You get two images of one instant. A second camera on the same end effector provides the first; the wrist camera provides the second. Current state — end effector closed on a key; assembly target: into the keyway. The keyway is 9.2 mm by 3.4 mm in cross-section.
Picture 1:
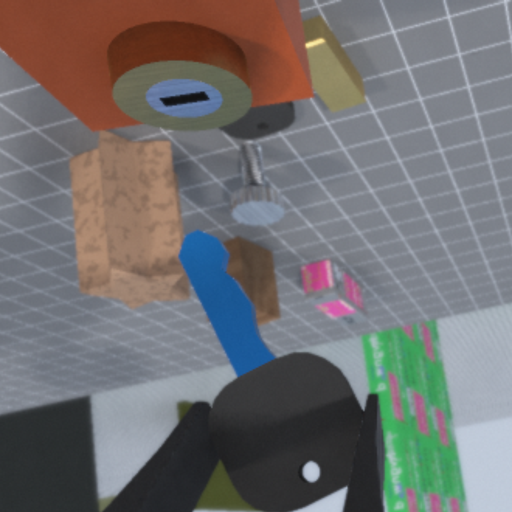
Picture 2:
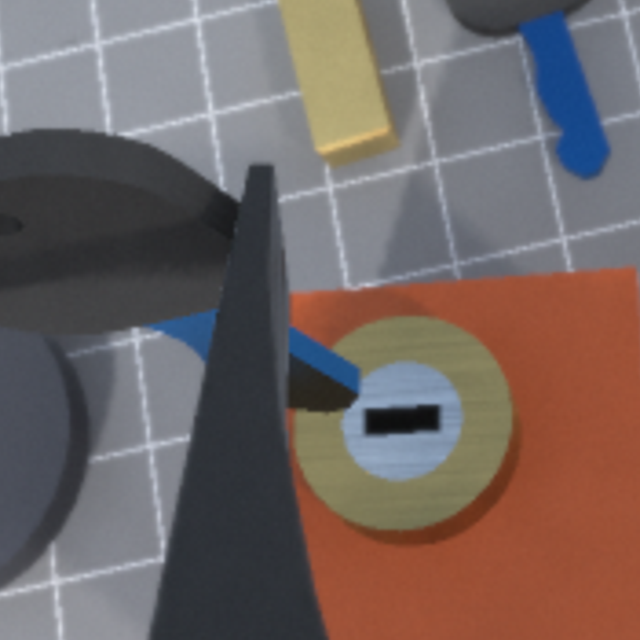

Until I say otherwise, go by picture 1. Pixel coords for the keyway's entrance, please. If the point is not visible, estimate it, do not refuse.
(184, 98)

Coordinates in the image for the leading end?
(194, 234)

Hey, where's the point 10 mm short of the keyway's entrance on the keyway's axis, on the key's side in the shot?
(192, 146)

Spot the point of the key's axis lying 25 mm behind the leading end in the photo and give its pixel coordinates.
(251, 351)

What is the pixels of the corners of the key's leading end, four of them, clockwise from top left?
(185, 235), (197, 229), (203, 233), (191, 239)

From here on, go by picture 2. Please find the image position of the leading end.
(338, 398)

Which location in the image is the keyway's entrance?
(402, 420)

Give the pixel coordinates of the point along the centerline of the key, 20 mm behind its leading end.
(225, 333)

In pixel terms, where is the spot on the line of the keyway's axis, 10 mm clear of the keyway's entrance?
(384, 393)

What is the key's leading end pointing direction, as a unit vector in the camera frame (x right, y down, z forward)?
[0.42, 0.38, 0.82]

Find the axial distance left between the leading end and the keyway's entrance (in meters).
0.031

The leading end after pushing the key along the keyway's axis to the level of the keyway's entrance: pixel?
(400, 480)

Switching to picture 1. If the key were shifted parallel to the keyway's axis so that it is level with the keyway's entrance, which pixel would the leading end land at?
(171, 79)

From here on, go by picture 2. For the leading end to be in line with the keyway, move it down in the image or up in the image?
Up

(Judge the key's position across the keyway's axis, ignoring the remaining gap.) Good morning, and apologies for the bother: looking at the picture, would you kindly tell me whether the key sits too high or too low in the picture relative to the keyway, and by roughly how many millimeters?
Too low, by 7 mm

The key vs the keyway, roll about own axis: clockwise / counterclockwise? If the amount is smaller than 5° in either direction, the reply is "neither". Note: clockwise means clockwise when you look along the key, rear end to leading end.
neither

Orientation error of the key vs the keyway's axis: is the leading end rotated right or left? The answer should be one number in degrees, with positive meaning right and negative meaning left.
17

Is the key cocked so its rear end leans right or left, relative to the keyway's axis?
Left

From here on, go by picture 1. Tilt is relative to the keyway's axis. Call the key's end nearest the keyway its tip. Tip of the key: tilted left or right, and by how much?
Left by 16°

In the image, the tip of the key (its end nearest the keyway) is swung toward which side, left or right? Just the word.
left
